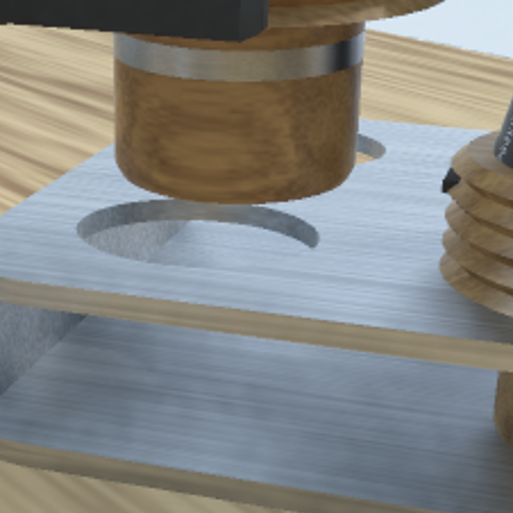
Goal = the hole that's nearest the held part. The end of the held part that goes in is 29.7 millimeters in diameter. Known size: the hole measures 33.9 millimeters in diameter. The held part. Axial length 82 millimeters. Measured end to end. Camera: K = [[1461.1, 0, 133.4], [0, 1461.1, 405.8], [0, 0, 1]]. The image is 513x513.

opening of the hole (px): [197, 230]
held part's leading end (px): [234, 168]
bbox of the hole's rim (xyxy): [76, 198, 319, 268]
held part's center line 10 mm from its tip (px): [236, 88]
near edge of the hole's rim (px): [194, 267]
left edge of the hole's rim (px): [77, 225]
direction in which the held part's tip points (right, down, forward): [0.00, 0.90, 0.44]
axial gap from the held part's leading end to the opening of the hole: 13.6 mm
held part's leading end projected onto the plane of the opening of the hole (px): [228, 273]
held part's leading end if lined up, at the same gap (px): [202, 134]
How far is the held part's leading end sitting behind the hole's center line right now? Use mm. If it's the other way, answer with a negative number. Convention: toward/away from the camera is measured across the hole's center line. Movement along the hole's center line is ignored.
-18.6
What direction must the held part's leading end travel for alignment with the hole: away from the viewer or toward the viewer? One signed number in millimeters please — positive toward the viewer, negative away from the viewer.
-18.6
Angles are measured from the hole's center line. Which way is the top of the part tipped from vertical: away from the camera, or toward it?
toward
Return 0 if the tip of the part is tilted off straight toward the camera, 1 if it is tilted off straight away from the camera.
1
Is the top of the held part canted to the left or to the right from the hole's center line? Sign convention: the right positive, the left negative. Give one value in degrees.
-1
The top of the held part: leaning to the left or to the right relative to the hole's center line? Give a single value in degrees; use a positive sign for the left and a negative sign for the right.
1
